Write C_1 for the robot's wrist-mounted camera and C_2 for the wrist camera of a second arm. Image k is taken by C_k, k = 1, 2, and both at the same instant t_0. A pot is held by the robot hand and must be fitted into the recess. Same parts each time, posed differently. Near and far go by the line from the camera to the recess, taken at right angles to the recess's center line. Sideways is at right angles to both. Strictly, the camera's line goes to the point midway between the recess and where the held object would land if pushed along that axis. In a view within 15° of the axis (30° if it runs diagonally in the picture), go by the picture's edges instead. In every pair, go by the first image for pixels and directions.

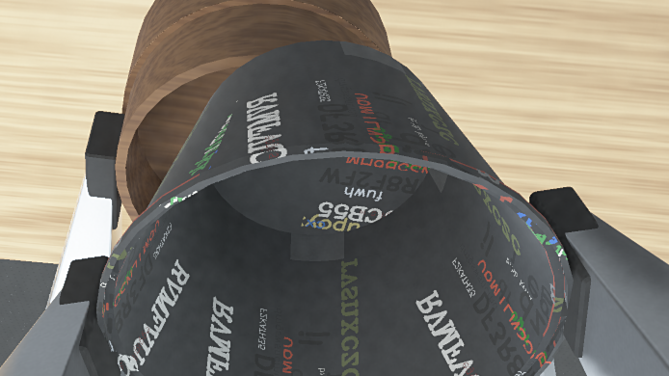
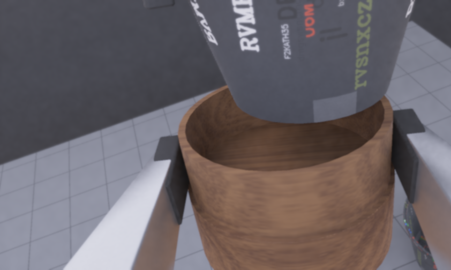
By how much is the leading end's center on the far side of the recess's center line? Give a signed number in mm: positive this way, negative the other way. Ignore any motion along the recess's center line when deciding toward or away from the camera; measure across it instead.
-12
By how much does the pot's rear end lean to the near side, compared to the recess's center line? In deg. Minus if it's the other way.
0.0
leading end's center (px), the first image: (317, 148)
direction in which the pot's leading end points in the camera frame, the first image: [0.03, -0.71, 0.71]
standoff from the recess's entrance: 2 mm

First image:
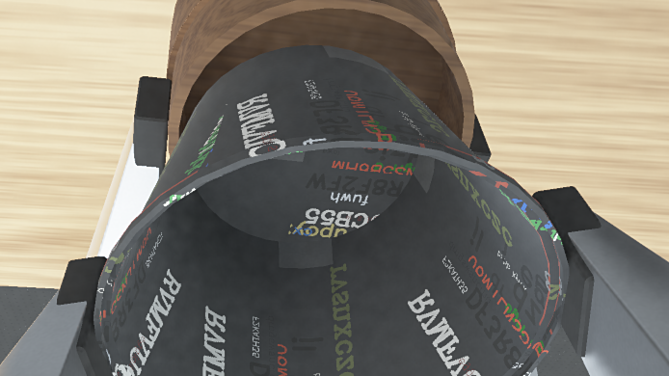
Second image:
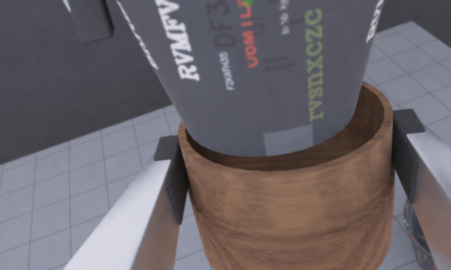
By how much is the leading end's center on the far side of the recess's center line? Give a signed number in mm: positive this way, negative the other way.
0
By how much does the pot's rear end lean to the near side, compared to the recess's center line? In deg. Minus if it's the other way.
-0.4
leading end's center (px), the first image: (303, 154)
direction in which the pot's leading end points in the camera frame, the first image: [-0.03, -0.68, 0.74]
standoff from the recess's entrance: 3 mm

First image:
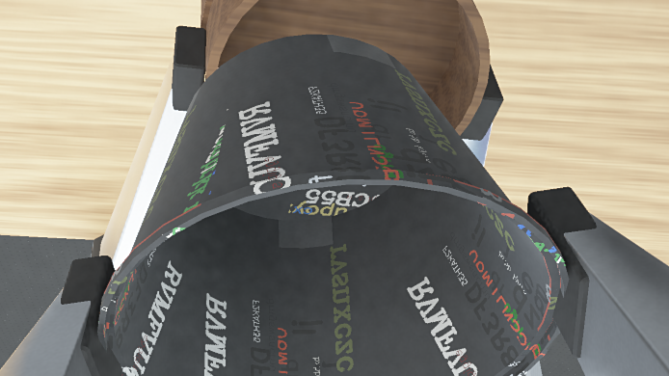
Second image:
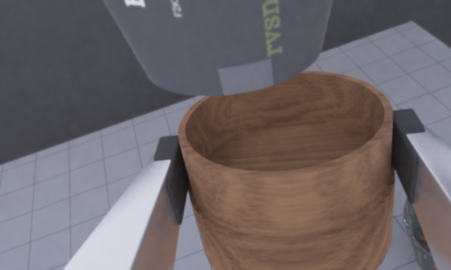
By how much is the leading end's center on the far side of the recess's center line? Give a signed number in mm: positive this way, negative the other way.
-5
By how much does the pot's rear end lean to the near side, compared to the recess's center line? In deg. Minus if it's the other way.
-4.2
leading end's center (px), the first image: (304, 138)
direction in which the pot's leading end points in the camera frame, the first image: [-0.04, -0.77, 0.64]
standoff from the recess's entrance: 23 mm

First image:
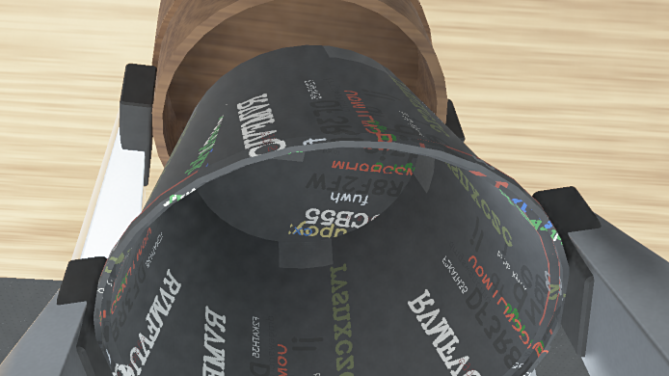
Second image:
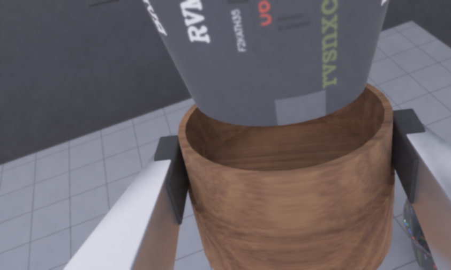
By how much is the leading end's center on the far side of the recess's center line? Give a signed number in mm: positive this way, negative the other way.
0
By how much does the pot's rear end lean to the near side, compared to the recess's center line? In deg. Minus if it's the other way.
0.0
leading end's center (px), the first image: (303, 154)
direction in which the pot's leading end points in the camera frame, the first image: [-0.03, -0.68, 0.74]
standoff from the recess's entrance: 11 mm

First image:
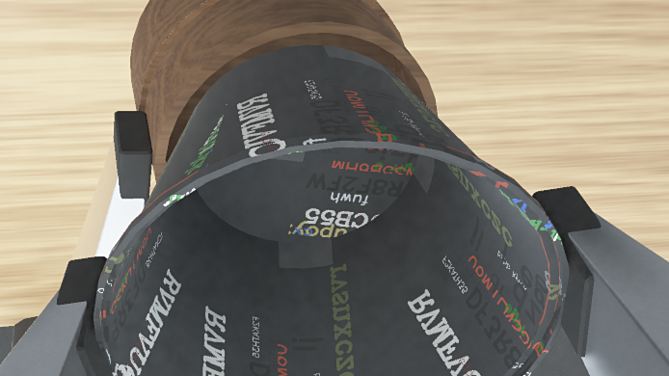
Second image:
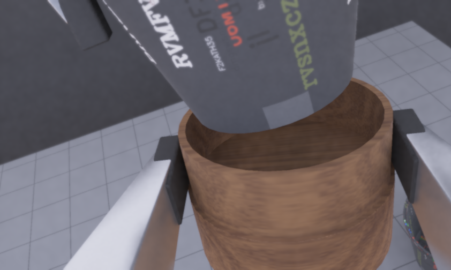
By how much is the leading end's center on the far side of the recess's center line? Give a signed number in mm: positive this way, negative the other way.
-7
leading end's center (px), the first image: (303, 154)
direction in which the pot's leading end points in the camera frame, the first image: [-0.03, -0.68, 0.74]
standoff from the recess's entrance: 7 mm

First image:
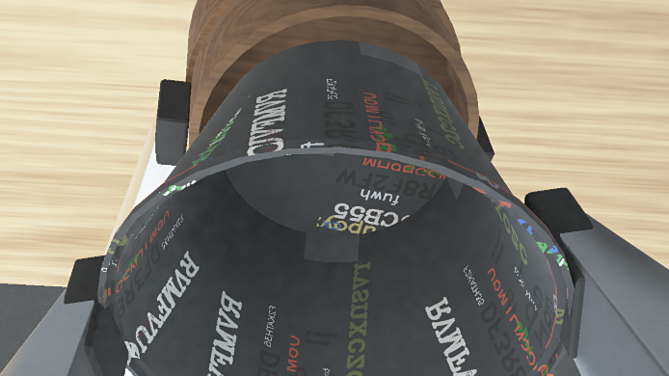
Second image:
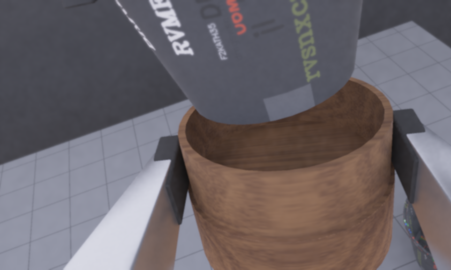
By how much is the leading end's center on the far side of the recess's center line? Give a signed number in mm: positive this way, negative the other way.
-6
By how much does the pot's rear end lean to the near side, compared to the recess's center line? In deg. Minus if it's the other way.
-0.5
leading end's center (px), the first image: (334, 149)
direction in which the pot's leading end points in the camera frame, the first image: [0.11, -0.70, 0.71]
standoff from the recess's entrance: 11 mm
